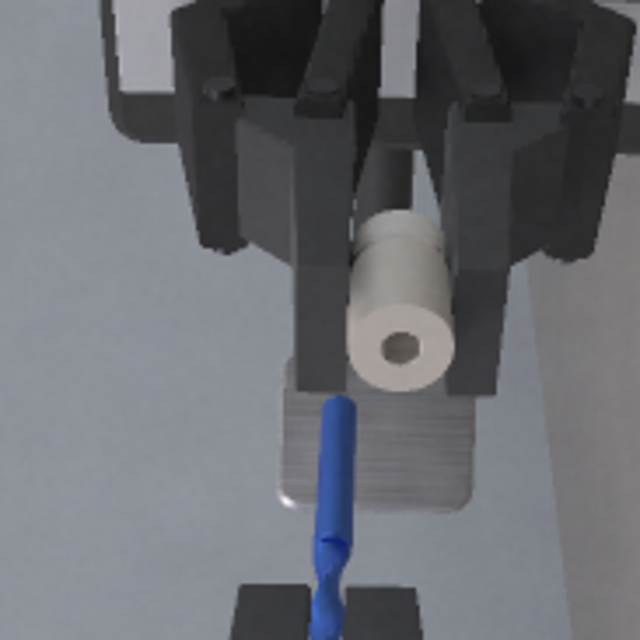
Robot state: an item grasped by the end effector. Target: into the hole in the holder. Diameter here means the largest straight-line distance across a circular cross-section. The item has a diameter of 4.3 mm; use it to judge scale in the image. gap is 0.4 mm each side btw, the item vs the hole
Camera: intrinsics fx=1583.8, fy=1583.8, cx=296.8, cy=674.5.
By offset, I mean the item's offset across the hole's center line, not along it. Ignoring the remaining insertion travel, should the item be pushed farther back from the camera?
Yes.
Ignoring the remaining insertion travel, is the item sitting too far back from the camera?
No.
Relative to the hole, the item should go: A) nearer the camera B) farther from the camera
B
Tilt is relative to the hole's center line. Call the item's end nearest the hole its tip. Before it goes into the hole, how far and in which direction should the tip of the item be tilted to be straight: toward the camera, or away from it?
3° toward the camera
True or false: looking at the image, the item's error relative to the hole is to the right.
False
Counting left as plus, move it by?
-7.8 mm
